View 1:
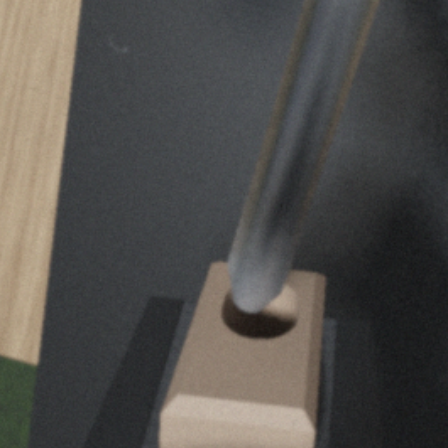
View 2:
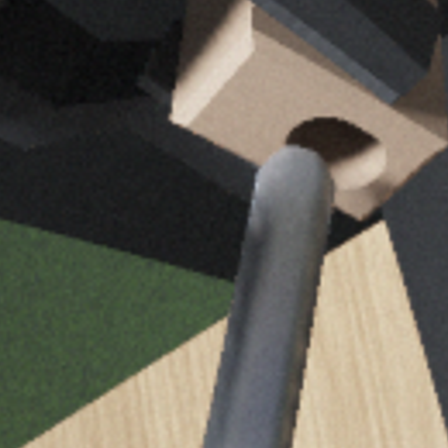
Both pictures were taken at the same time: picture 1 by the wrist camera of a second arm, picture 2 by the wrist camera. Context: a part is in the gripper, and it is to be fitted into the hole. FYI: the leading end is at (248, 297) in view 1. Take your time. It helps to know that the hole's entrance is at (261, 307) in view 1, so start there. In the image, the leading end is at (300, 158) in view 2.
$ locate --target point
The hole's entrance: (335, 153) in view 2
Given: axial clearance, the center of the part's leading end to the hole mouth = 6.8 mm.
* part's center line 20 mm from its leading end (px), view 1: (284, 180)
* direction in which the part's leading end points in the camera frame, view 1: [-0.28, 0.90, 0.33]
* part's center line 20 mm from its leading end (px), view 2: (278, 281)
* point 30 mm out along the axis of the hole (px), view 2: (332, 315)
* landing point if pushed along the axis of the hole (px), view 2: (302, 125)
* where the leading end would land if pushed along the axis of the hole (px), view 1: (245, 335)
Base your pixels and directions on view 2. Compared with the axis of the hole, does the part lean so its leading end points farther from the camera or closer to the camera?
closer
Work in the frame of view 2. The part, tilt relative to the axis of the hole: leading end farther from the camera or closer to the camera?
closer
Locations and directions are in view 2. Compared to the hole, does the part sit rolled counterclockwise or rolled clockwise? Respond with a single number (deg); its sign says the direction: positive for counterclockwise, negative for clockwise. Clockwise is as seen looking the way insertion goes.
20
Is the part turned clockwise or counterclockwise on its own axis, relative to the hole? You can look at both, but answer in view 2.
counterclockwise
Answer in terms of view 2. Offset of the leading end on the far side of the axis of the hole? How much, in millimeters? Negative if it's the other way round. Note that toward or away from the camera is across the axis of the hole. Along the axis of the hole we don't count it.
-5.1
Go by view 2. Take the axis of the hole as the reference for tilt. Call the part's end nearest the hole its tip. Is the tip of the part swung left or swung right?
It's swung right.
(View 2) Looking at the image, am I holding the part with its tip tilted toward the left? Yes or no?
No
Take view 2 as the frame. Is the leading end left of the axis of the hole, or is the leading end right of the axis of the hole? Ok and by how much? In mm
4.7 mm left
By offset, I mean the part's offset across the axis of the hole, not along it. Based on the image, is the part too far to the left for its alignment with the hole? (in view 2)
Yes
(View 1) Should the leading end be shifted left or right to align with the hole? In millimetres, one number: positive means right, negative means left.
2.1
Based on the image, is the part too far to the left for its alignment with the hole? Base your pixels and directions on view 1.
Yes
